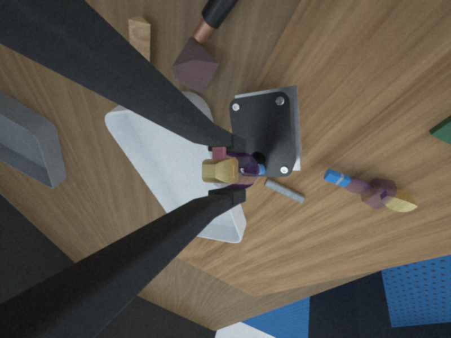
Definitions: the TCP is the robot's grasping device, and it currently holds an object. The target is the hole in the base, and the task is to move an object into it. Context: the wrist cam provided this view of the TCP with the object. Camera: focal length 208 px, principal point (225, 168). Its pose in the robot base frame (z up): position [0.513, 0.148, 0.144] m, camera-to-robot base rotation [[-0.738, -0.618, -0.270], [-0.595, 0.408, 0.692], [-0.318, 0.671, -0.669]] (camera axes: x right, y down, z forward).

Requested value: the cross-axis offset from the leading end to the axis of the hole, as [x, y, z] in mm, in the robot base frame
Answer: [5.7, -3.4, -2.8]
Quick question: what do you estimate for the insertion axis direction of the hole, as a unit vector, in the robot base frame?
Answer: [-0.32, 0.21, -0.92]
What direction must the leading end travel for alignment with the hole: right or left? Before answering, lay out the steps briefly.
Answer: Leading end at (258, 170), hole at (257, 159)
Gap along the axis ≈ 2.2 mm
Pushed straight in, it lands at (259, 169)
Its miss has a component of 2.0 px right
Scale that way ≈ 1.41 px/mm
Offset = 2.0 / 1.41 = 1.4 mm
So: Left
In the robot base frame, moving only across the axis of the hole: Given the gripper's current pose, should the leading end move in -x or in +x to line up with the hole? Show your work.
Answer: Move right ≈ -1.4 mm, along [-0.66, -0.75, 0.06]
Move down in the image ≈ -7.1 mm, along [-0.67, 0.63, 0.38]
x: -1.4 × -0.66 + -7.1 × -0.67 = 5.7 mm
So: +x
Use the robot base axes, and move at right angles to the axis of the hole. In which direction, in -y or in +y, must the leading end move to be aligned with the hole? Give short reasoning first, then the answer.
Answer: Move right ≈ -1.4 mm, along [-0.66, -0.75, 0.06]
Move down in the image ≈ -7.1 mm, along [-0.67, 0.63, 0.38]
y: -1.4 × -0.75 + -7.1 × 0.63 = -3.4 mm
So: -y
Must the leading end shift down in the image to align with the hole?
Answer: No
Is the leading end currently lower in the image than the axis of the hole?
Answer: Yes
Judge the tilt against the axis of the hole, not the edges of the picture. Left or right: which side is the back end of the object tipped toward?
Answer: Left
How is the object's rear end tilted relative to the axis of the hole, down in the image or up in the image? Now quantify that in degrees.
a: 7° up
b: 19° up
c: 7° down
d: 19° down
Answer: b
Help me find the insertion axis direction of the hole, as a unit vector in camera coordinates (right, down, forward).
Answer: [0.41, -0.33, 0.85]
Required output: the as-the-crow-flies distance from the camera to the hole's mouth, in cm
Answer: 14.6 cm
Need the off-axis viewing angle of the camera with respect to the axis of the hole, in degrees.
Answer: 23°
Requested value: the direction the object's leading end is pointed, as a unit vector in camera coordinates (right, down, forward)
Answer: [0.44, 0.00, 0.90]
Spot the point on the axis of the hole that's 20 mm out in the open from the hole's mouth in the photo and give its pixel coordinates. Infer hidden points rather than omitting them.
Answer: (248, 168)
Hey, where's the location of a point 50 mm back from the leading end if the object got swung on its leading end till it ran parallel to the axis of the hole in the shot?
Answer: (230, 204)
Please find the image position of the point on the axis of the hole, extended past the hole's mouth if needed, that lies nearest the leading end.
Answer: (256, 160)
